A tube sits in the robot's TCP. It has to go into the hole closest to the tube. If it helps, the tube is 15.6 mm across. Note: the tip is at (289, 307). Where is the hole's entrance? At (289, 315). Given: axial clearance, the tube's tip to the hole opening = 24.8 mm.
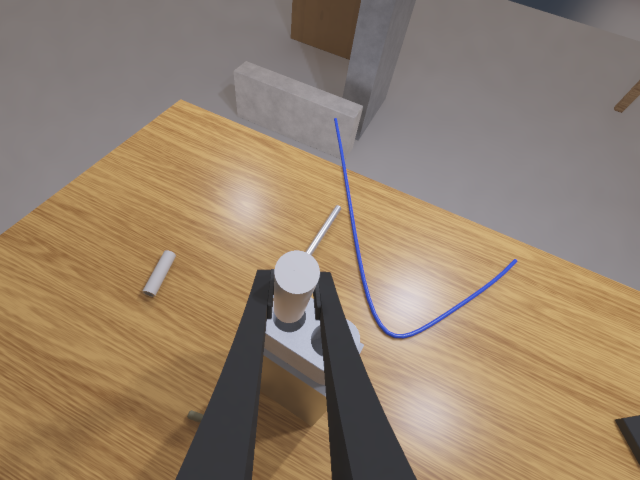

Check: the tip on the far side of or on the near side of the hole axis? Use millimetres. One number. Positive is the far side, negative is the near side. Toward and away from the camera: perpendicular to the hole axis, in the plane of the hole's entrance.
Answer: -5.6
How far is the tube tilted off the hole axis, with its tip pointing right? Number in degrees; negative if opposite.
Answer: -1
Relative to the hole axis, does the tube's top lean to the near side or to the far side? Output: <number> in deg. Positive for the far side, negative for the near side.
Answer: -11
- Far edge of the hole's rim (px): (291, 300)
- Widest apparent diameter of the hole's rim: 34 px
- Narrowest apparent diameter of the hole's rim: 32 px
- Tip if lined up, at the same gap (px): (291, 297)
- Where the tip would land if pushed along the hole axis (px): (287, 325)
